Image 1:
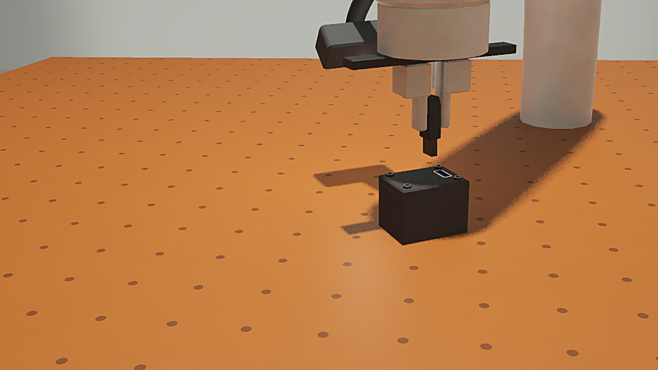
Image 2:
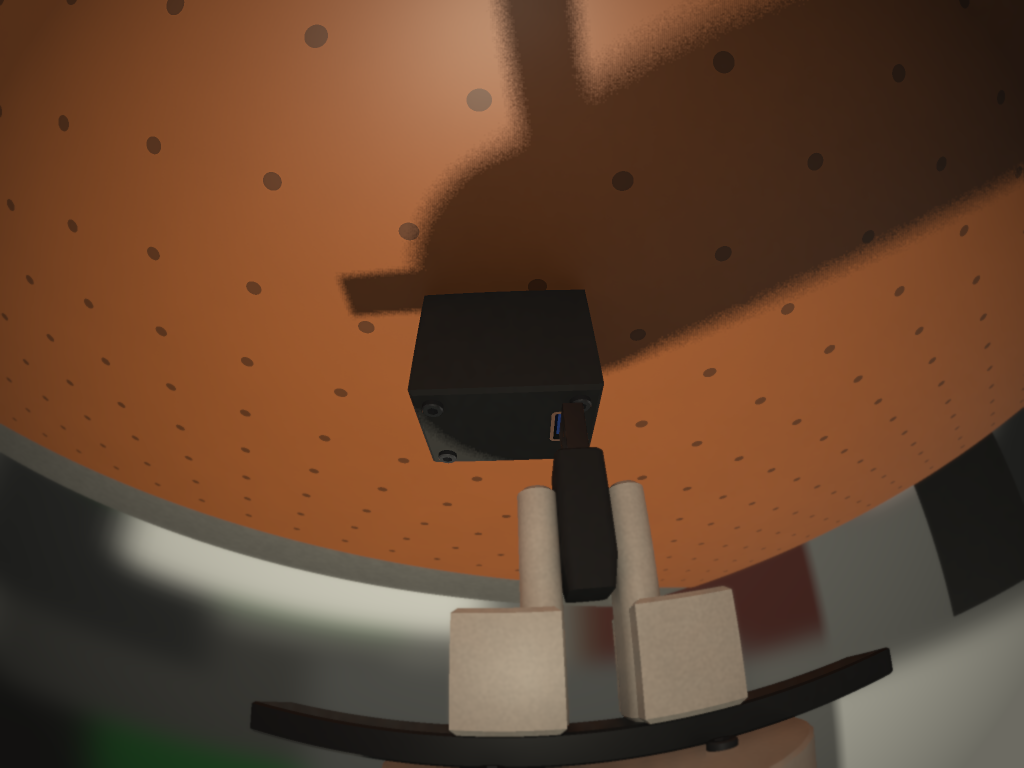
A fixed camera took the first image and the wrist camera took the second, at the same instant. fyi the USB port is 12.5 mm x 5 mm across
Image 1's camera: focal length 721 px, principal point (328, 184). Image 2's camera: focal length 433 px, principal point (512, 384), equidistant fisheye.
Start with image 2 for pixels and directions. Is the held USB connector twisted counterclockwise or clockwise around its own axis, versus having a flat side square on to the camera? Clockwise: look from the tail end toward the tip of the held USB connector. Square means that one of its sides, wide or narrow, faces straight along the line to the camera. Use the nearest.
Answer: Clockwise

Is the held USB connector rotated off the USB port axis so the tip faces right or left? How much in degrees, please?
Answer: 0°

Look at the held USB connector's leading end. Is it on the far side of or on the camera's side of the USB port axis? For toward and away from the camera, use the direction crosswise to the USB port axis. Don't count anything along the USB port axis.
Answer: Camera's side

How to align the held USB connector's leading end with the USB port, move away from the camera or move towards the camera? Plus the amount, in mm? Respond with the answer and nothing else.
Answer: Away, 16.7 mm

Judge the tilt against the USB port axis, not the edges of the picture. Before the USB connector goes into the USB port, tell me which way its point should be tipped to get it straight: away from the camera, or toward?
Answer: Toward

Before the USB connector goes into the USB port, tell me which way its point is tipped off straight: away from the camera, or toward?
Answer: Away
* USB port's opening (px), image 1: (442, 173)
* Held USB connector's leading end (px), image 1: (429, 154)
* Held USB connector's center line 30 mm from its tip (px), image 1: (430, 110)
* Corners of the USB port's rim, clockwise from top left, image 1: (434, 171), (441, 170), (450, 175), (444, 177)
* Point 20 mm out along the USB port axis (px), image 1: (443, 144)
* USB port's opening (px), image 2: (563, 426)
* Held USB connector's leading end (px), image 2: (570, 418)
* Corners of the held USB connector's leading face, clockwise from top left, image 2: (562, 402), (582, 401), (577, 433), (558, 433)
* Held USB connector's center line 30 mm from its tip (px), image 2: (584, 545)
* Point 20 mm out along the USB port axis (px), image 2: (570, 495)
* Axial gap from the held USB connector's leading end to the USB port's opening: 8.6 mm
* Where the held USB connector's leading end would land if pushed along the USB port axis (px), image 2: (566, 388)
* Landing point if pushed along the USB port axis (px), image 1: (429, 166)
